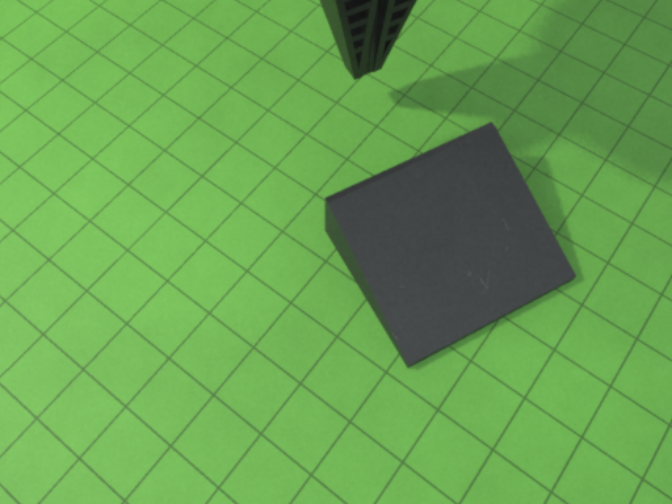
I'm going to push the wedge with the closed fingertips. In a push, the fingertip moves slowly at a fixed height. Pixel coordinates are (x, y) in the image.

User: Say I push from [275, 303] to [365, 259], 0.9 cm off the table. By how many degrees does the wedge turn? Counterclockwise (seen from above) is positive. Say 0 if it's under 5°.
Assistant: 0
